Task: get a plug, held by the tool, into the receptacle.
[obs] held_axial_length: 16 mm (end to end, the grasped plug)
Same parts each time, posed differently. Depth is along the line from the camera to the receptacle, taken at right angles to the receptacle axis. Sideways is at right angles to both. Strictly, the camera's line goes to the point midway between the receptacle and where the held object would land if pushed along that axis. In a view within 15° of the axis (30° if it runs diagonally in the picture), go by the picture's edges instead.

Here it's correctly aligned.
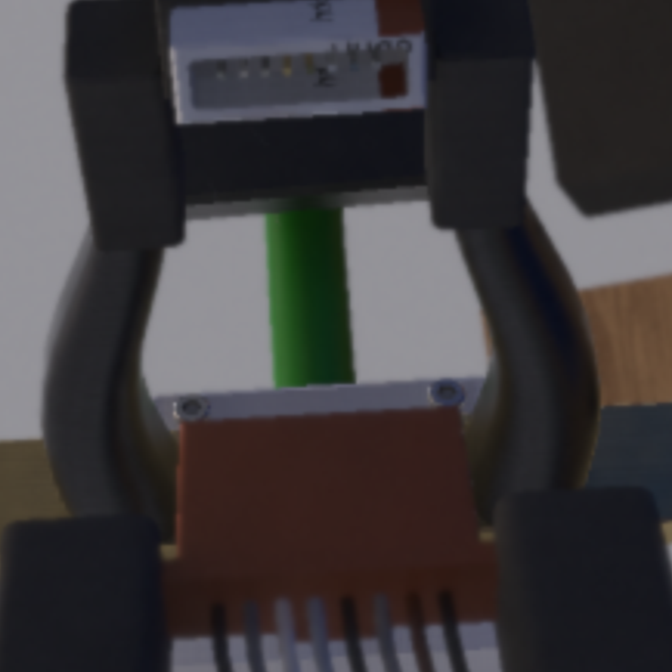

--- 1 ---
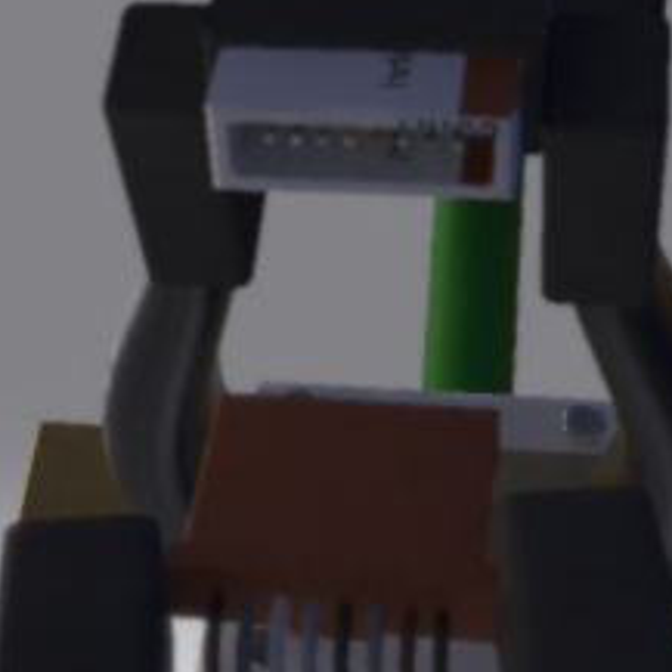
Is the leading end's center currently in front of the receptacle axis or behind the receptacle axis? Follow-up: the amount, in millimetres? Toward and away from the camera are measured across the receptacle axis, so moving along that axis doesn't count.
behind, 6.6 mm
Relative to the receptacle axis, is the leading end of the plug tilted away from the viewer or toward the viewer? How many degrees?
0°
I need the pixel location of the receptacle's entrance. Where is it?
[360, 154]
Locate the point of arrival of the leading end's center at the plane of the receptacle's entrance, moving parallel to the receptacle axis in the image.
[391, 230]

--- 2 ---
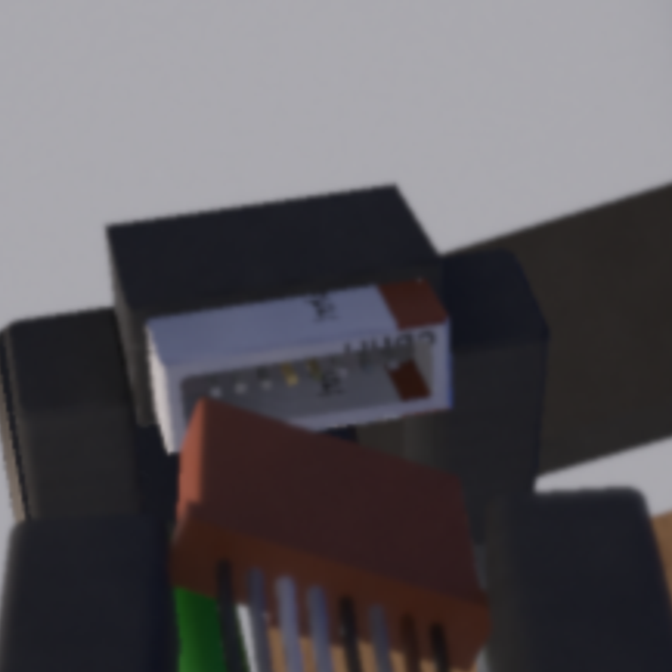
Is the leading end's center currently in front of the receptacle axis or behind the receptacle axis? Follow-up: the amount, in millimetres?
in front, 3.4 mm
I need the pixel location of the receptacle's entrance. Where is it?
[308, 387]
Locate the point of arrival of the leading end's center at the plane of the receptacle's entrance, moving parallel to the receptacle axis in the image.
[279, 357]

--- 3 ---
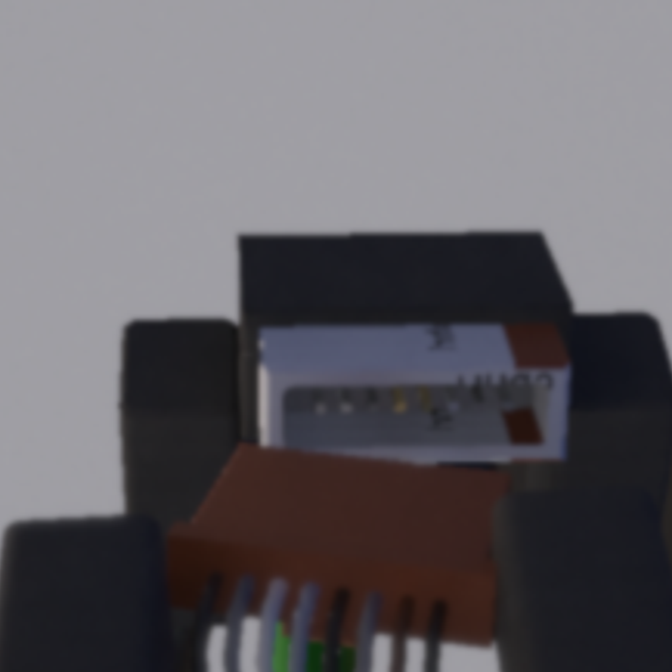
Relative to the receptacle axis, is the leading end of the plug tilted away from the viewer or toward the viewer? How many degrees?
away, 7°
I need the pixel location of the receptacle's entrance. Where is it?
[415, 416]
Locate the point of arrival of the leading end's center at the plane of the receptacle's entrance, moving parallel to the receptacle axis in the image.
[362, 418]

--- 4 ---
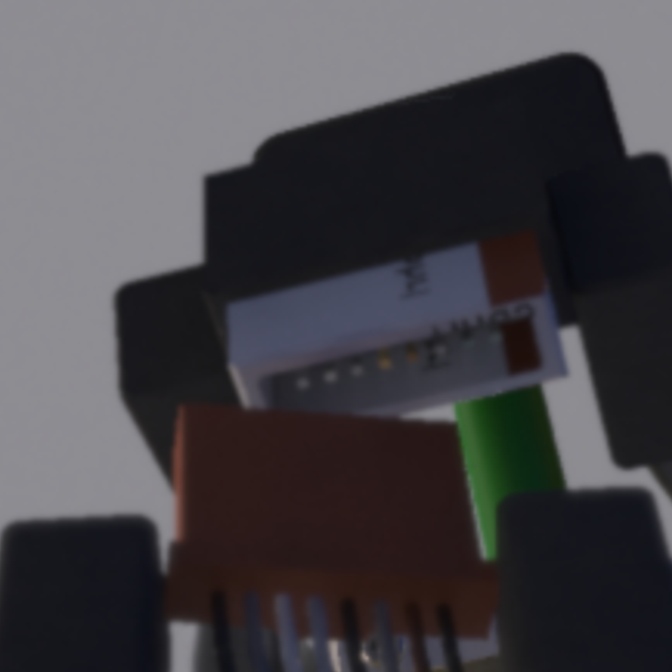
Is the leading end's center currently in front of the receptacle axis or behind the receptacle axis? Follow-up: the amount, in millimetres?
behind, 1.0 mm
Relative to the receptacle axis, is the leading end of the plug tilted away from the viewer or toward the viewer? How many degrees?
0°
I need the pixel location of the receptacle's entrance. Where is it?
[400, 373]
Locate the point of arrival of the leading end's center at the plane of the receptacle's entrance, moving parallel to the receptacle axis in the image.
[313, 393]
